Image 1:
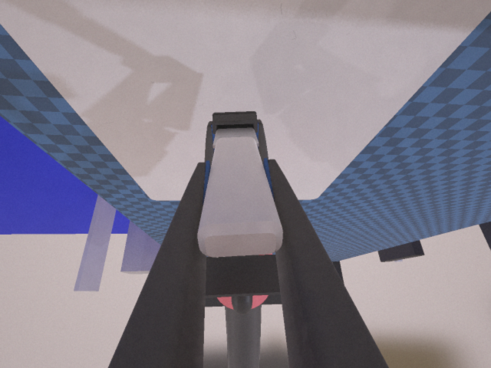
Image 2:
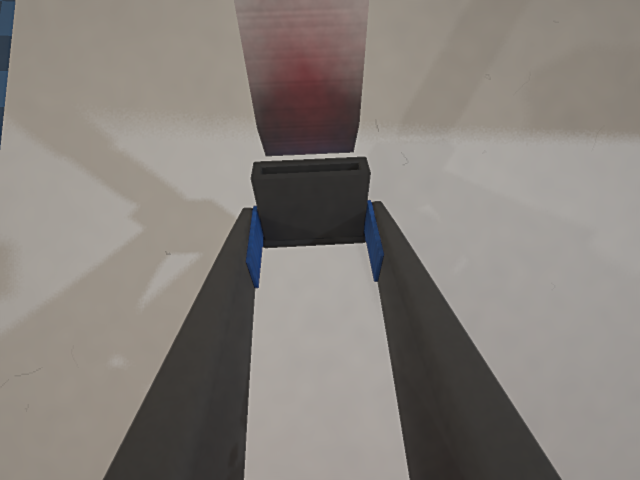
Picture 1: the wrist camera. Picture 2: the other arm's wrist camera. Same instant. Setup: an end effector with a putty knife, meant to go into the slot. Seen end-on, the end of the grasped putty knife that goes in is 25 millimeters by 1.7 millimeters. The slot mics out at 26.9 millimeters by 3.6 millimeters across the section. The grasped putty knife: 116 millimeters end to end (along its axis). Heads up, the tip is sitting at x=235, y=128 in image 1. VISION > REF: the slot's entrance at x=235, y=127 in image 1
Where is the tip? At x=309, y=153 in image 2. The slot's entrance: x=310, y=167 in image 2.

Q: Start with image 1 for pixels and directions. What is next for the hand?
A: It's lined up and straight, so push it straight in.
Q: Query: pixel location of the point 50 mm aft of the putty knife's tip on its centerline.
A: x=236, y=153
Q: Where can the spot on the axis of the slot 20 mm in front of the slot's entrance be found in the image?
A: x=235, y=134
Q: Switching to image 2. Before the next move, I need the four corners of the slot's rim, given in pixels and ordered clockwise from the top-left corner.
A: x=262, y=166, x=358, y=161, x=360, y=169, x=260, y=173
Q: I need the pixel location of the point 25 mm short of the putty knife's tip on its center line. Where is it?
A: x=304, y=44
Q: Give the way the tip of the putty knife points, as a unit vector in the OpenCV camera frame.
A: [0.02, 0.69, 0.73]
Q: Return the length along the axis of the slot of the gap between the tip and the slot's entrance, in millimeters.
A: 4.4 mm
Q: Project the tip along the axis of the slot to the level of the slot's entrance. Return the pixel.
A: x=310, y=168
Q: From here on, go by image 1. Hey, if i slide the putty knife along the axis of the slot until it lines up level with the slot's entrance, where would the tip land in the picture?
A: x=235, y=127
